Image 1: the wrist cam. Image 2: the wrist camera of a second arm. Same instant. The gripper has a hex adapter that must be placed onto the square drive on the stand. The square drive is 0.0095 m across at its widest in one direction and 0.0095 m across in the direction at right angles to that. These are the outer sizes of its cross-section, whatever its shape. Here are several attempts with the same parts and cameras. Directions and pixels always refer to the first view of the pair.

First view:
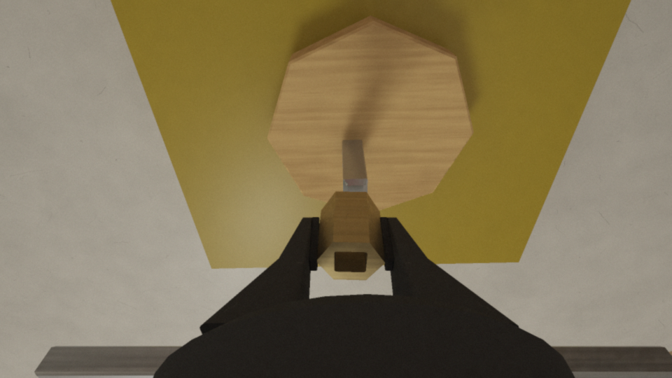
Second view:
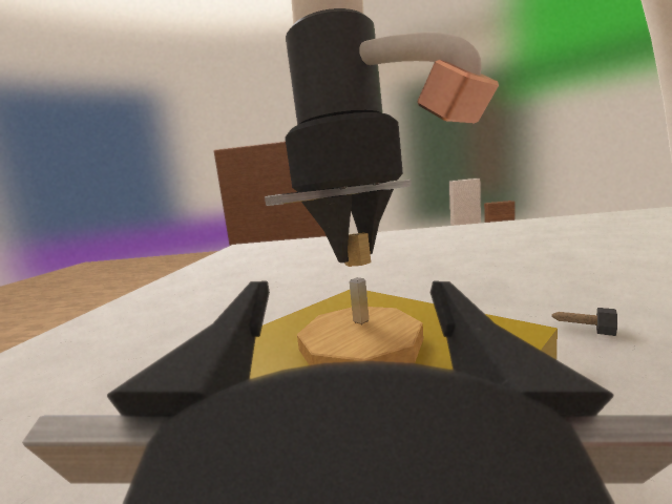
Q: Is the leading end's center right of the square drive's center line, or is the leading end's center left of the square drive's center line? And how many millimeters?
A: Left, 2.4 mm
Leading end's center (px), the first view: [350, 210]

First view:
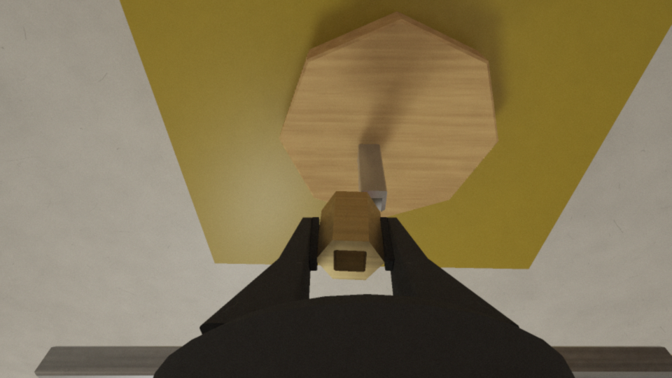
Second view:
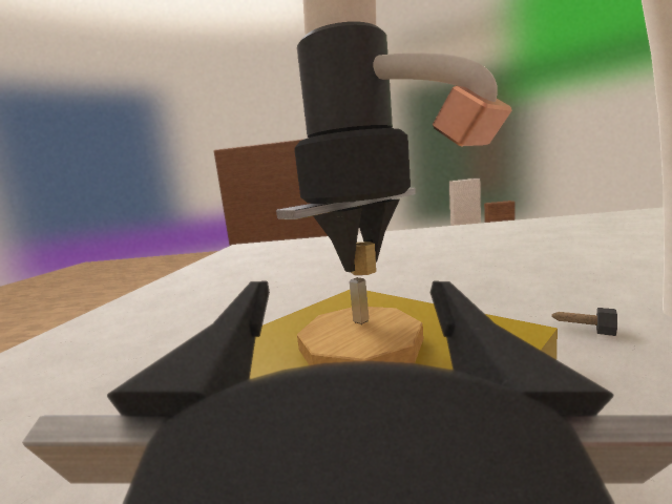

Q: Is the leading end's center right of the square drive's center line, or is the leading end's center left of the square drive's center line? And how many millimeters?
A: Left, 8.3 mm
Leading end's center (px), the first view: [350, 210]

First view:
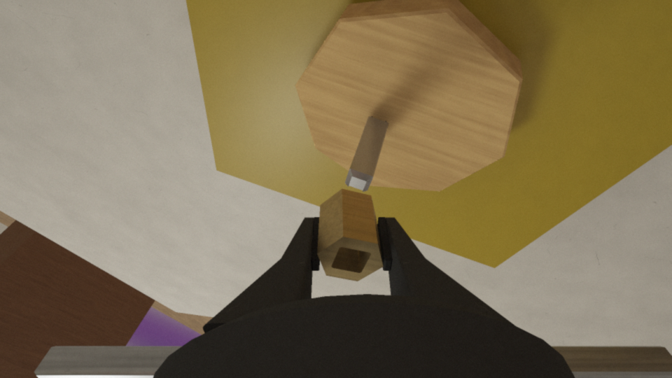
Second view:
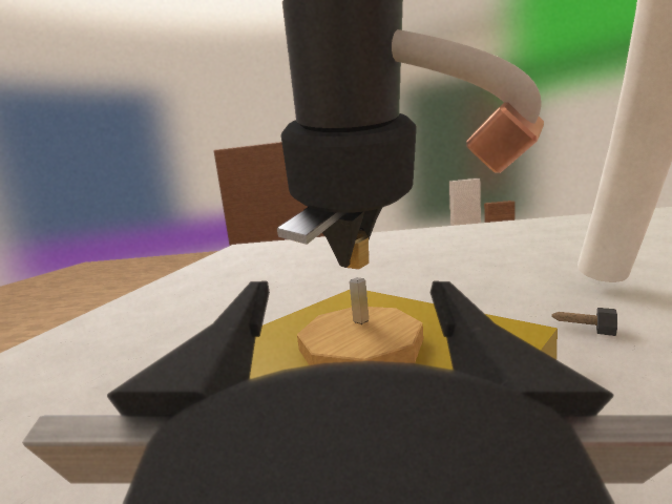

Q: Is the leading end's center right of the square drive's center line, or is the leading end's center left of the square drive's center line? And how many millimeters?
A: 0.0 mm
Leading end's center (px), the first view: [348, 210]

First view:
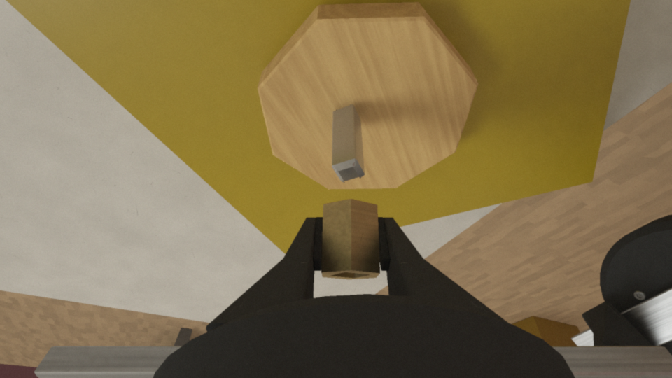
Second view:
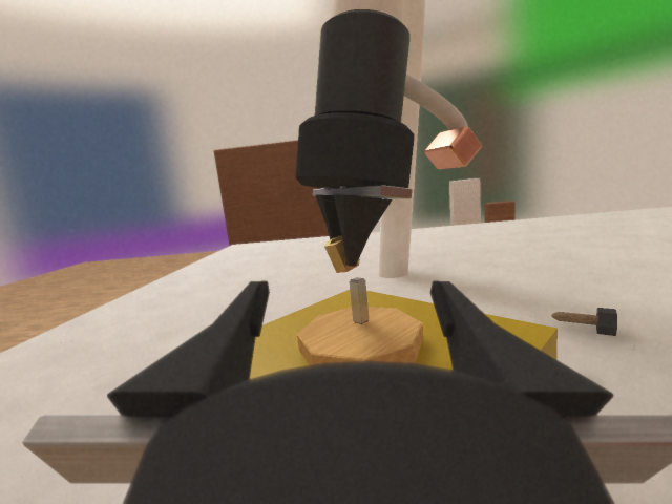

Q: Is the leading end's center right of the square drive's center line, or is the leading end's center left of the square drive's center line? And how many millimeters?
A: 0.0 mm
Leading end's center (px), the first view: [349, 209]

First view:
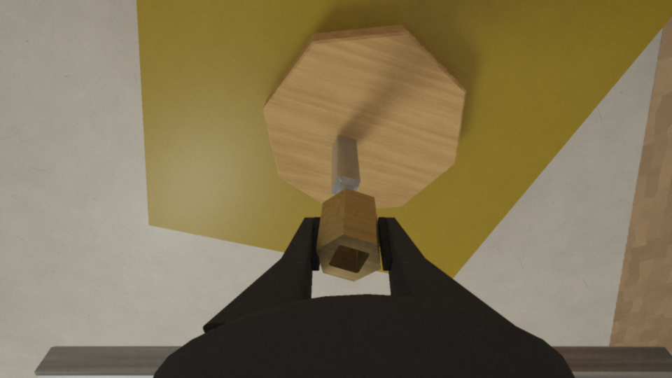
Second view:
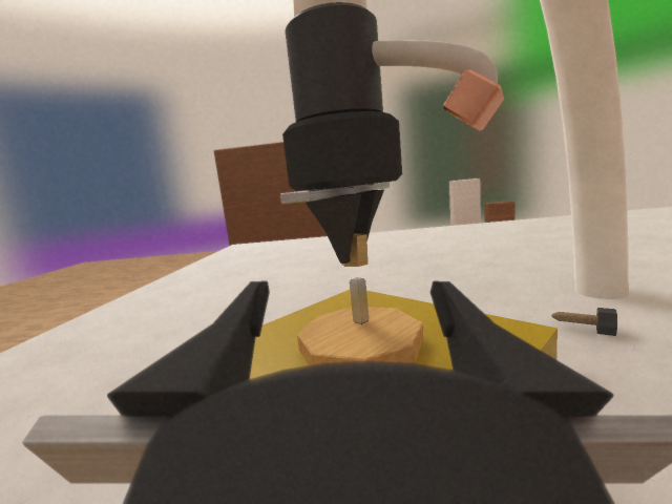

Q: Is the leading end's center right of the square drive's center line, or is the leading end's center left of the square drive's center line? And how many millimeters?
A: Right, 1.4 mm
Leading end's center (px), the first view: [350, 210]
